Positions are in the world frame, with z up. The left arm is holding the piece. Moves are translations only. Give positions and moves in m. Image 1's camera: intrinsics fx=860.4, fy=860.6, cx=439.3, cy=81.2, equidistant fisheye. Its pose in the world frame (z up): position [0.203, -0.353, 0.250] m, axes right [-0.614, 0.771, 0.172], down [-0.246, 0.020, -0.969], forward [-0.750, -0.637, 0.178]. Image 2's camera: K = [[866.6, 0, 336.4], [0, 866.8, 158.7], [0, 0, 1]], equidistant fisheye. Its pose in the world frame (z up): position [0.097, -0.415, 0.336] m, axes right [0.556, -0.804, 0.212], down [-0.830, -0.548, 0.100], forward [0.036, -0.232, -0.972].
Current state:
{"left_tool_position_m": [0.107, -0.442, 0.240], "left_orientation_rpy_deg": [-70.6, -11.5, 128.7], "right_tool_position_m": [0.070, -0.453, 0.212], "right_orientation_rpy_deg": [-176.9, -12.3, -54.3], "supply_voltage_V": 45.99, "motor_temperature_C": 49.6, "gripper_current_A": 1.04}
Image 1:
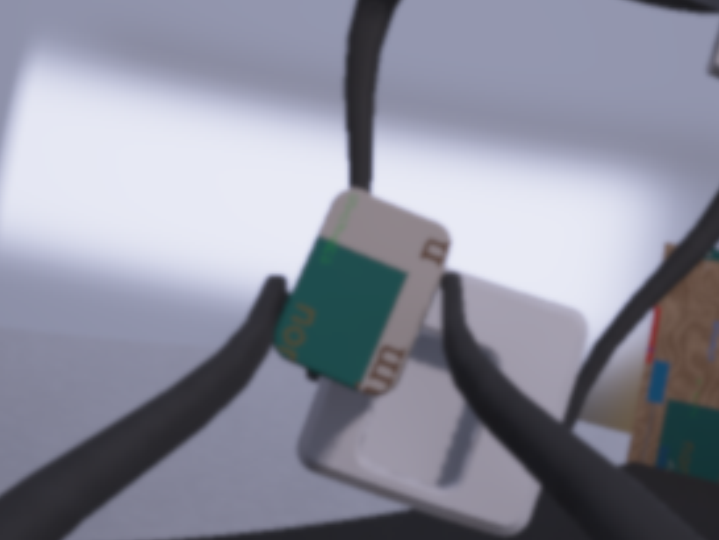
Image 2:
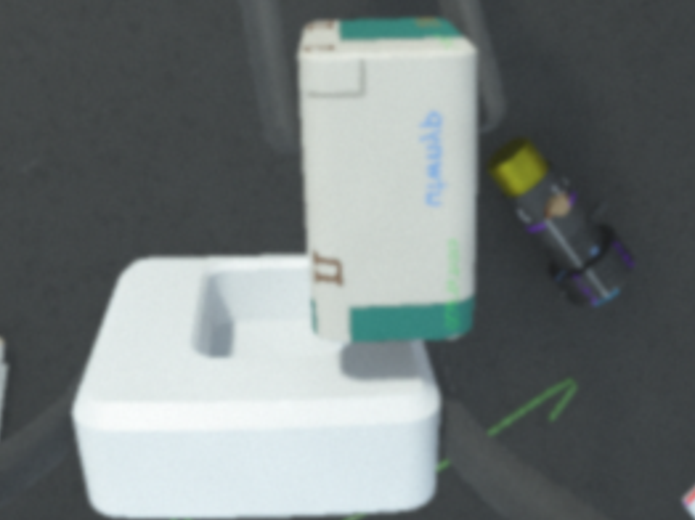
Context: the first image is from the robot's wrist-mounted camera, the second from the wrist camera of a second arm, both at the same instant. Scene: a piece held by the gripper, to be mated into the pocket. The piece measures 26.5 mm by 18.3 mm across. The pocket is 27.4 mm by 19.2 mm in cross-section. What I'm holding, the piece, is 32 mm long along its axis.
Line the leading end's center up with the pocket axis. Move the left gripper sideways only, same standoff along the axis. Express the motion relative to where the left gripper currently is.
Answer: [-0.005, 0.012, -0.015]
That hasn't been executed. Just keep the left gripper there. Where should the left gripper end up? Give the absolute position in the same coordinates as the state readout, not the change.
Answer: [0.107, -0.442, 0.240]
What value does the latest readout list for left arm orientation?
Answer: [-70.6, -11.5, 128.7]
